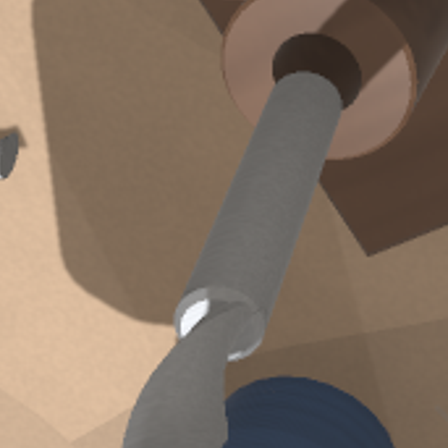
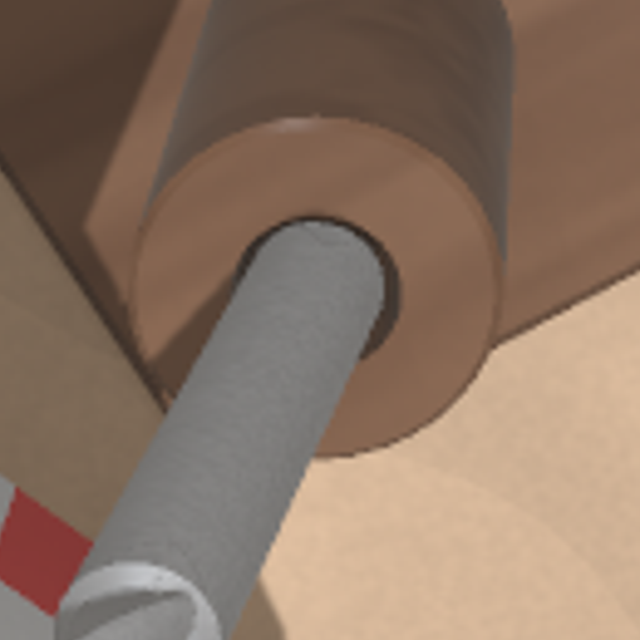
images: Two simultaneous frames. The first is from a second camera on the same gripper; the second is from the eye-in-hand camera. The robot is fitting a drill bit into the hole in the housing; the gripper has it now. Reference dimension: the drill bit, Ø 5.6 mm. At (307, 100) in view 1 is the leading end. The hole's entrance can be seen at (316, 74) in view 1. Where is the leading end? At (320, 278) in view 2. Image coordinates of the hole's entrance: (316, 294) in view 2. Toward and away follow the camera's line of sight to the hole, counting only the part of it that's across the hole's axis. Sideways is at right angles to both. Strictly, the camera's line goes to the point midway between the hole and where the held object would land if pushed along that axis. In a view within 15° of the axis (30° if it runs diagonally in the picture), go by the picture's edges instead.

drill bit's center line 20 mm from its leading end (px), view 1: (249, 247)
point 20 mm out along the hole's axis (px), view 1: (220, 215)
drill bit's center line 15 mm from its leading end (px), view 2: (234, 448)
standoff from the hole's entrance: 2 mm
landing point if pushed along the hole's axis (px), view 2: (323, 262)
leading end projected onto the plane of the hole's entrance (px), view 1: (314, 90)
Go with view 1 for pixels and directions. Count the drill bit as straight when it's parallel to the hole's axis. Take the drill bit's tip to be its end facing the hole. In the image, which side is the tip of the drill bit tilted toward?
Left
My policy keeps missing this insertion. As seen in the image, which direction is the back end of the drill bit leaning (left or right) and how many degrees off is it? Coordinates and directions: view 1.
Right, 6 degrees
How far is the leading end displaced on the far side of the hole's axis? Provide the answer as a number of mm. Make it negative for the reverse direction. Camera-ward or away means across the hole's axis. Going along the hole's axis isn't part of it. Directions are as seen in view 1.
1
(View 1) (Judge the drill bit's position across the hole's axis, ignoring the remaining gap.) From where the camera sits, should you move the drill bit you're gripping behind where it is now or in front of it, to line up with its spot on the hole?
In front
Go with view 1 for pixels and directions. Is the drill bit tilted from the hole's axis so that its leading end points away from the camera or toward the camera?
away
